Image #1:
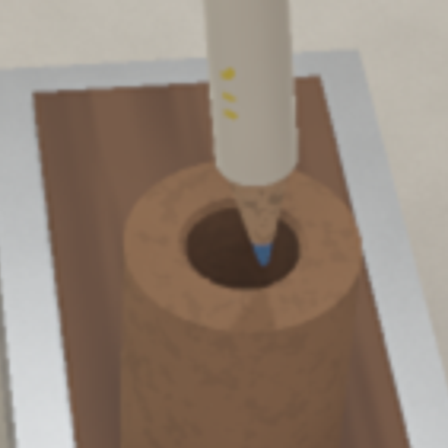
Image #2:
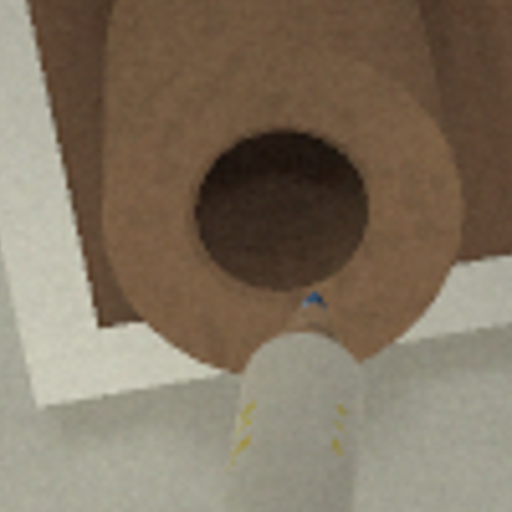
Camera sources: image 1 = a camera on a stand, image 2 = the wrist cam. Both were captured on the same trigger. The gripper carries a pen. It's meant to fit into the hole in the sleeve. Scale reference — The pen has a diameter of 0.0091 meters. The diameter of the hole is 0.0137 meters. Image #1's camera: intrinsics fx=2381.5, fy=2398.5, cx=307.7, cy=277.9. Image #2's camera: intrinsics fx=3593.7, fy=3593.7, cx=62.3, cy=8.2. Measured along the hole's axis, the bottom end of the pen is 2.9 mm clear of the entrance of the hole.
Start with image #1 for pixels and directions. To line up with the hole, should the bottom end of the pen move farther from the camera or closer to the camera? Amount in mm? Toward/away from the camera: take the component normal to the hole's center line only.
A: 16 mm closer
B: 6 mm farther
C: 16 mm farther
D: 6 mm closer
B
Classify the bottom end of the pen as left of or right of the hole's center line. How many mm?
3 mm right
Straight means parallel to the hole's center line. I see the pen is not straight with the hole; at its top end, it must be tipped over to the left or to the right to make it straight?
It must be tipped to the right.
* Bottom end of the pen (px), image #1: x=263, y=262
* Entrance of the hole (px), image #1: x=243, y=243
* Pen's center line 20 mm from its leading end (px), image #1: x=255, y=135
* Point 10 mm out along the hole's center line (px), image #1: x=247, y=182
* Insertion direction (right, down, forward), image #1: [-0.07, 0.69, 0.72]
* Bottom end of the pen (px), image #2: x=315, y=297
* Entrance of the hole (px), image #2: x=282, y=215
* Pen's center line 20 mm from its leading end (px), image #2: x=301, y=408
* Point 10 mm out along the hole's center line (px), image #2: x=287, y=265
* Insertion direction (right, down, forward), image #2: [0.02, -0.33, 0.94]
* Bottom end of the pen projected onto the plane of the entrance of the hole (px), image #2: x=313, y=282
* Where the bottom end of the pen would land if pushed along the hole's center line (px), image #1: x=262, y=279
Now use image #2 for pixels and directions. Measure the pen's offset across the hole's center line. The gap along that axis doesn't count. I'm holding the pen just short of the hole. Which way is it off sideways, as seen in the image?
Right.
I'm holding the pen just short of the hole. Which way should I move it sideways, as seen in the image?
Left.
